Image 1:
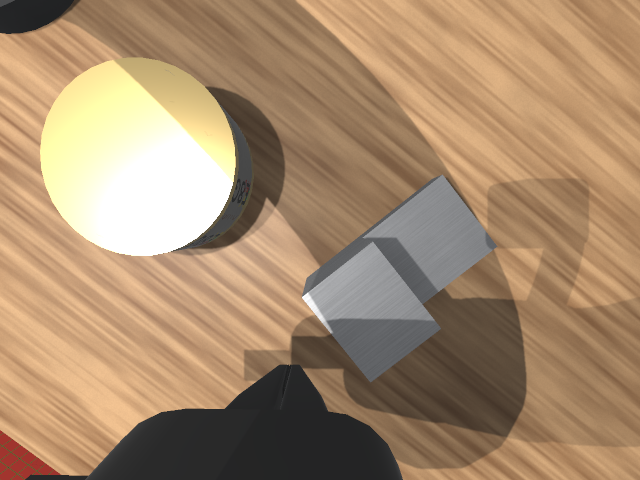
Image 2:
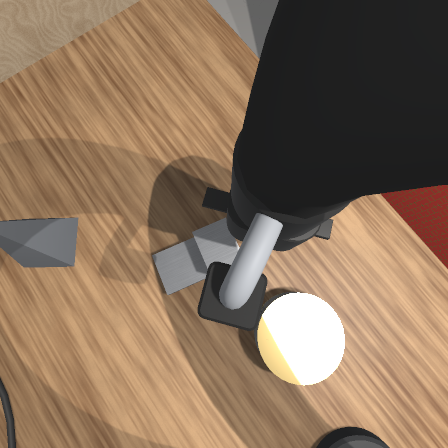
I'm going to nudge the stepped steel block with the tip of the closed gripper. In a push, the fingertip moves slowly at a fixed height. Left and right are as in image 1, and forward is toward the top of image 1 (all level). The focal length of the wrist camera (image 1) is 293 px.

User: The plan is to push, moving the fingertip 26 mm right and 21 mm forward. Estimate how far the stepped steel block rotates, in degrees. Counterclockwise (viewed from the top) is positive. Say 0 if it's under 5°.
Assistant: 0

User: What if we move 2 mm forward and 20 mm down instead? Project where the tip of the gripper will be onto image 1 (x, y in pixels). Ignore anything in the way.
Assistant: (293, 347)

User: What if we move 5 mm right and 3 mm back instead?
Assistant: (302, 378)

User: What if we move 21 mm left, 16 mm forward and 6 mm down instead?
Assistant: (244, 332)

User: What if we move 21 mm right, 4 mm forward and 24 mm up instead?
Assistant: (340, 395)

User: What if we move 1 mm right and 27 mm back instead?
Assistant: (292, 429)

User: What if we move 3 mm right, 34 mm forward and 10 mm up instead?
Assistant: (294, 303)

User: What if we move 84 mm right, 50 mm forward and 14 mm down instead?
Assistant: (465, 257)
